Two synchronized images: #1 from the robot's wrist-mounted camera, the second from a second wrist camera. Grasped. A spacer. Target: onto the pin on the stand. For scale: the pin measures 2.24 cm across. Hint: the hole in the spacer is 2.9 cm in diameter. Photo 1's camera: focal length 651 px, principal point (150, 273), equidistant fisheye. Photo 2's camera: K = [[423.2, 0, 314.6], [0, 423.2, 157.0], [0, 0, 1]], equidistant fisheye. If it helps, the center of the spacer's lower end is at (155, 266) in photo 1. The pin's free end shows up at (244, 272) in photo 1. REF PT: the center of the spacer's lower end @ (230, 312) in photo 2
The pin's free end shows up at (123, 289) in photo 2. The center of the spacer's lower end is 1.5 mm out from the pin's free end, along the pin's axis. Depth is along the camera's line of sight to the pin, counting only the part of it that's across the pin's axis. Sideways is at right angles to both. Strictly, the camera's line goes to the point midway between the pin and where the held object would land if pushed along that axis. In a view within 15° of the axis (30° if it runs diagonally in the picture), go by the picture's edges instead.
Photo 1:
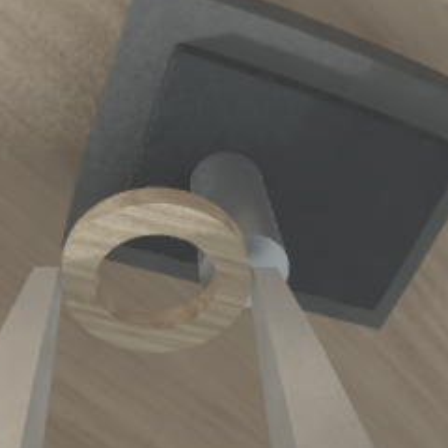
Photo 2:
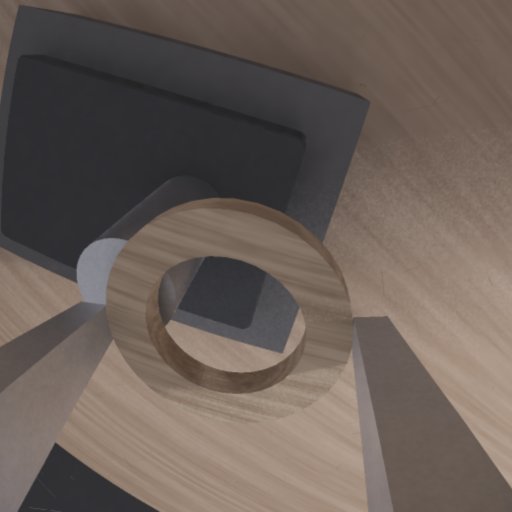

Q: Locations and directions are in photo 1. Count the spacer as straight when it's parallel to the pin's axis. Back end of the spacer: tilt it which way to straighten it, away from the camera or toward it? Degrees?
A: Toward the camera, 3.3°

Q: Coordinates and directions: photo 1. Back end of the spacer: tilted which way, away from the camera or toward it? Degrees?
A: Away from the camera, 3.3°

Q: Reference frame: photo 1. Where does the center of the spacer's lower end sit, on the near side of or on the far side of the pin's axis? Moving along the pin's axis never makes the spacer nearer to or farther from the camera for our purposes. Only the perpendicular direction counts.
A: near side

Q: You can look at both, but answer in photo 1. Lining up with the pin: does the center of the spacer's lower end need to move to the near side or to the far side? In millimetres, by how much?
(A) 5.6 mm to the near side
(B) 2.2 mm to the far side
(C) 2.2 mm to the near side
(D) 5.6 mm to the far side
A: D
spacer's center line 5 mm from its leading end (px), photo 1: (155, 279)
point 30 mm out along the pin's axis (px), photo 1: (261, 352)
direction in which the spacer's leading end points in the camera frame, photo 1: [0.00, -0.62, 0.79]
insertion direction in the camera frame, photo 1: [0.00, -0.57, 0.82]
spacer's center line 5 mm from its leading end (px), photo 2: (225, 326)
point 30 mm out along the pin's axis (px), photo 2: (50, 384)
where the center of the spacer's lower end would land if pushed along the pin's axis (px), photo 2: (231, 308)
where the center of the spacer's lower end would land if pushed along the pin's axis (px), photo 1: (155, 263)

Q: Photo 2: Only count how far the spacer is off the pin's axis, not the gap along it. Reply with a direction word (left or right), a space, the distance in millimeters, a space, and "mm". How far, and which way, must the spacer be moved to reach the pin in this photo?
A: left 20.2 mm
